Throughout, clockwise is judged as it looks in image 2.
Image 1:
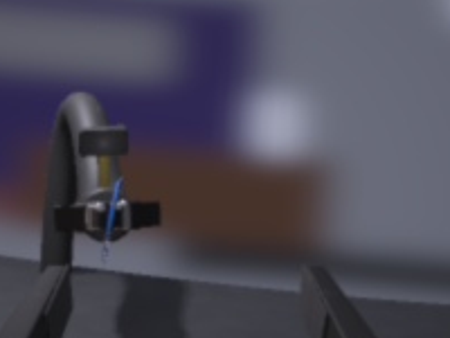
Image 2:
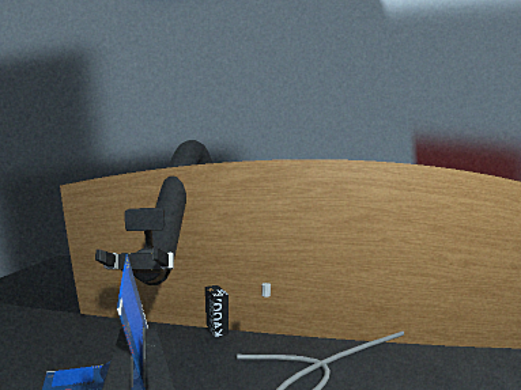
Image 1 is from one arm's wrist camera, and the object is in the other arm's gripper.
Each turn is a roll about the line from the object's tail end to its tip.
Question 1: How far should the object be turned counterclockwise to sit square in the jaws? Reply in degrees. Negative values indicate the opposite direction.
-15
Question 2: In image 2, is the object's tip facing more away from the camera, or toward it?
Away
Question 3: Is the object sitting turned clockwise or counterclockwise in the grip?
Counterclockwise
